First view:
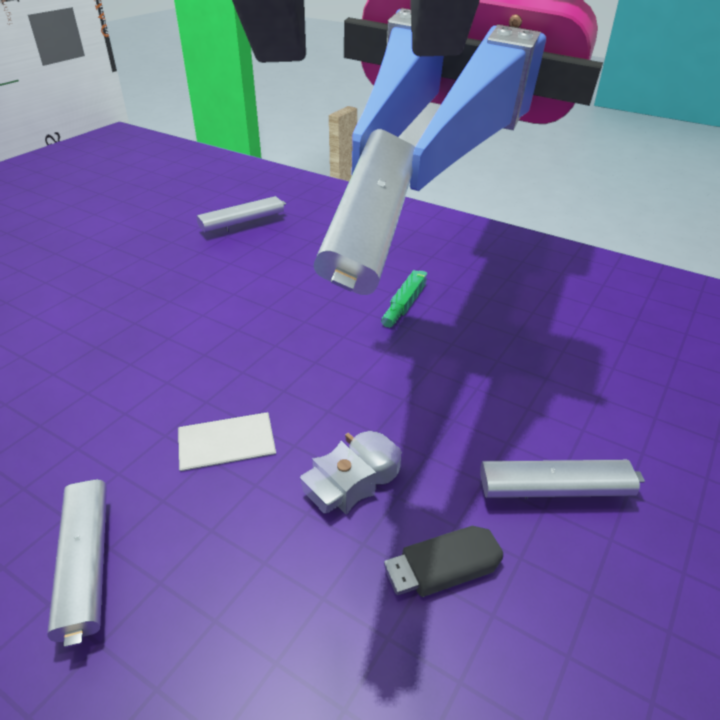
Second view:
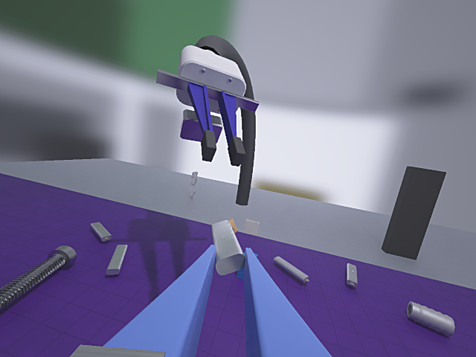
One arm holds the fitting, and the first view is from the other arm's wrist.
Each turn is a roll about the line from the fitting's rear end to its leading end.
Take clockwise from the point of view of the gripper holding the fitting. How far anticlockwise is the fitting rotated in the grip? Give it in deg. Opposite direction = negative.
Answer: 20

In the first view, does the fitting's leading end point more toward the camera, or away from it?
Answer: toward

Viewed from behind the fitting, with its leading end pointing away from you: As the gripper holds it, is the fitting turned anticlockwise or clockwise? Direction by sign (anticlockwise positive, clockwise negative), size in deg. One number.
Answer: 20
